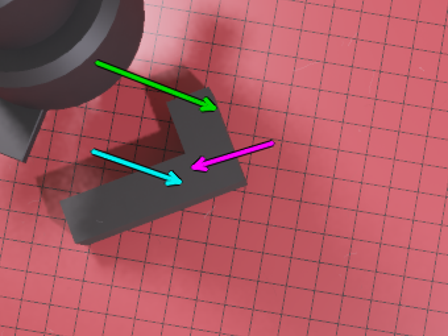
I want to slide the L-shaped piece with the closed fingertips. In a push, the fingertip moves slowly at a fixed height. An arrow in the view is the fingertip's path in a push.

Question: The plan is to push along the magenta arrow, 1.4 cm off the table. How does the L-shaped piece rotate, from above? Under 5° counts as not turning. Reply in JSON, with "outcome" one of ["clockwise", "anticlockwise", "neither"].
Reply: {"outcome": "neither"}
